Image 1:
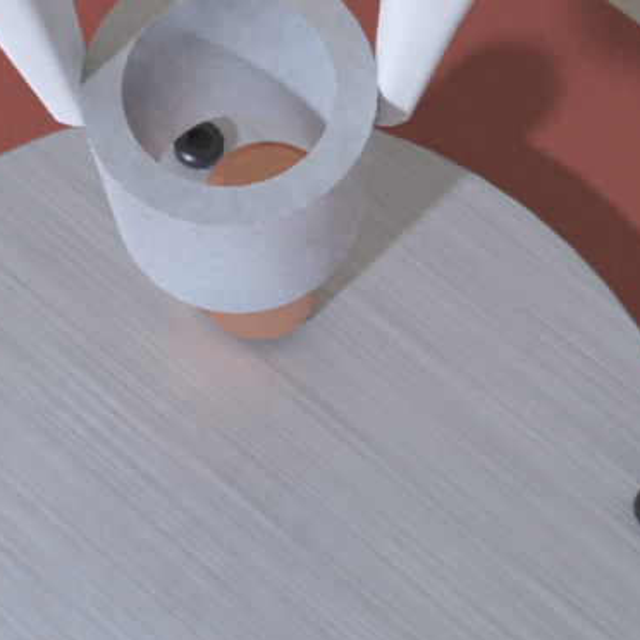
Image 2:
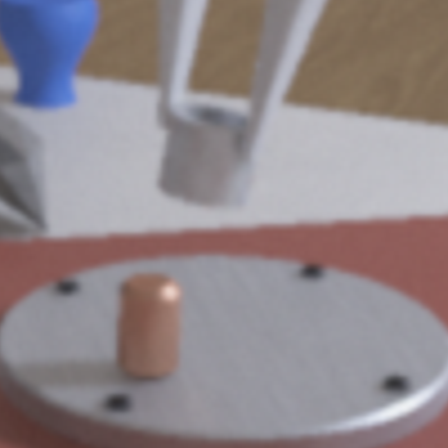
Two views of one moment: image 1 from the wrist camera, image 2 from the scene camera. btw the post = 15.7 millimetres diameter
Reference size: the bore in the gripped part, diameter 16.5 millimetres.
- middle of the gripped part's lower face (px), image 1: (239, 196)
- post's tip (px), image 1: (274, 191)
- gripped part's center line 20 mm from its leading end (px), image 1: (228, 87)
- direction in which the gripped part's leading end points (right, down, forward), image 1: [0.00, 0.25, 0.97]
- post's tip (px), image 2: (149, 281)
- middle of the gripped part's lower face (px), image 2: (202, 193)
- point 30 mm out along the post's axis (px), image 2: (150, 166)
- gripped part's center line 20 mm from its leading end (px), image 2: (218, 116)
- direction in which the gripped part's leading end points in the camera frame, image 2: [-0.15, 0.93, 0.32]
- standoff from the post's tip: 20.7 mm
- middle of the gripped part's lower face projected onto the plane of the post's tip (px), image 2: (200, 271)
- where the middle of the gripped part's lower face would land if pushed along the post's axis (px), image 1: (224, 298)

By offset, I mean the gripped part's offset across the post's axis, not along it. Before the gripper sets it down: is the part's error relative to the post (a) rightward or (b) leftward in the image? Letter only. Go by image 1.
b

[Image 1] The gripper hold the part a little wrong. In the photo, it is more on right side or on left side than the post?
Left side

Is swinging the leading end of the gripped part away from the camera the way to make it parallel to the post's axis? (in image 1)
no

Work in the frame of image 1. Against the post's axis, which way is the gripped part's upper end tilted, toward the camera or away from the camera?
toward

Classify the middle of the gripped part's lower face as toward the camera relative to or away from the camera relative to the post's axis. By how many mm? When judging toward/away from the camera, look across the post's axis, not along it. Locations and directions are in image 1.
toward, 14.3 mm

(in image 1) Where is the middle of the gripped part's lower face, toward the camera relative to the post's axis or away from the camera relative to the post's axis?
toward

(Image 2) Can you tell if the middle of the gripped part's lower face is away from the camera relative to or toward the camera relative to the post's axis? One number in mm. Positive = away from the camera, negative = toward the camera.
7.5

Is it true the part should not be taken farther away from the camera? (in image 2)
Yes

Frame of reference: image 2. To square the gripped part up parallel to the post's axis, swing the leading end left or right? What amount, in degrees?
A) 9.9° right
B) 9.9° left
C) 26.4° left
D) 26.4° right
A

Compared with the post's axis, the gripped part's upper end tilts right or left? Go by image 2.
right
